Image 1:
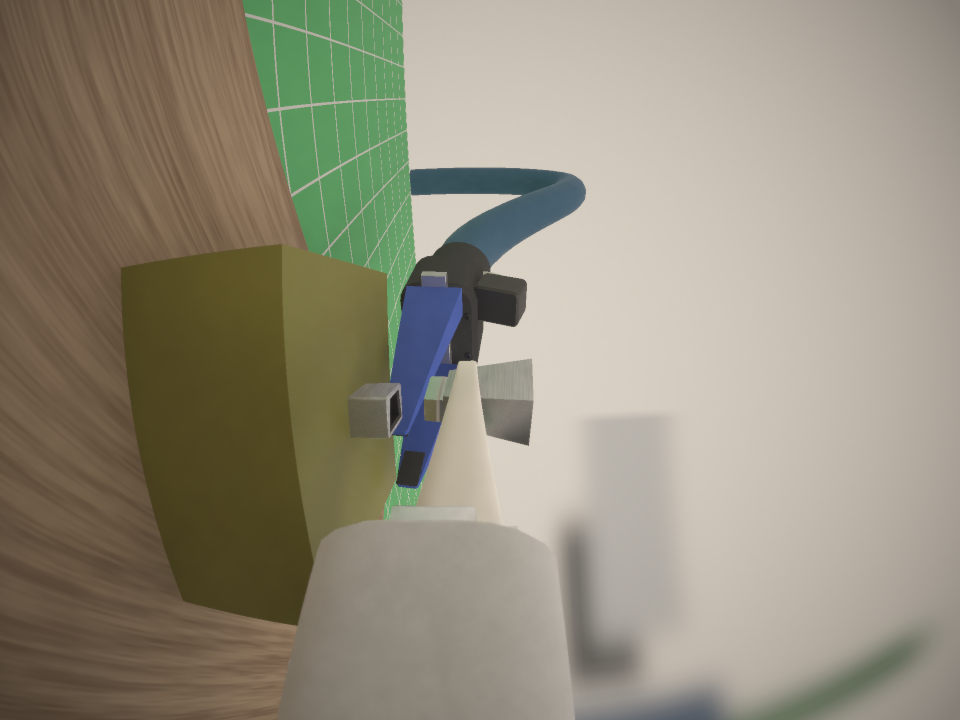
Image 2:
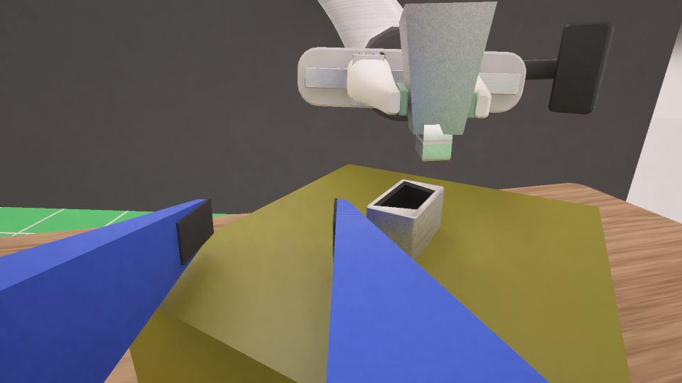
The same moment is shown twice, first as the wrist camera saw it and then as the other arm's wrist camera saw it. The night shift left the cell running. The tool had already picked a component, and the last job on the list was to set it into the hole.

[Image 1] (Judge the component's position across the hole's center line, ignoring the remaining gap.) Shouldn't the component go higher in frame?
No

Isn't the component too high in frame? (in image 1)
Yes

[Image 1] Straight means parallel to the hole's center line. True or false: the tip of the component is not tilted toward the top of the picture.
False

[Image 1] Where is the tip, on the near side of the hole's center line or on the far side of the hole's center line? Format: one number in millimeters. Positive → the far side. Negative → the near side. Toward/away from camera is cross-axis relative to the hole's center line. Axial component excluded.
-4

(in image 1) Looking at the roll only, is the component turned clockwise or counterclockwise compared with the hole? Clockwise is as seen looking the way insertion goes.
counterclockwise

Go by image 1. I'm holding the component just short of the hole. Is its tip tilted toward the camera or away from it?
Away from the camera.
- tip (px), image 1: (428, 395)
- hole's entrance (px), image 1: (395, 408)
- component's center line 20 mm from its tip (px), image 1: (475, 398)
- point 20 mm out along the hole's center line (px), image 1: (441, 408)
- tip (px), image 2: (432, 155)
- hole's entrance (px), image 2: (408, 195)
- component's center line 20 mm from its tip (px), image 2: (436, 92)
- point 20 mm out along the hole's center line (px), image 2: (412, 139)
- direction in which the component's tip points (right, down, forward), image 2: [0.00, 0.96, 0.27]
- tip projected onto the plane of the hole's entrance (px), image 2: (427, 196)
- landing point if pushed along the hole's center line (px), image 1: (393, 396)

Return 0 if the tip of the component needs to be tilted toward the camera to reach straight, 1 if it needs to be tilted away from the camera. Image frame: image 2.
1

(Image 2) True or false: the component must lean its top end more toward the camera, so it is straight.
True
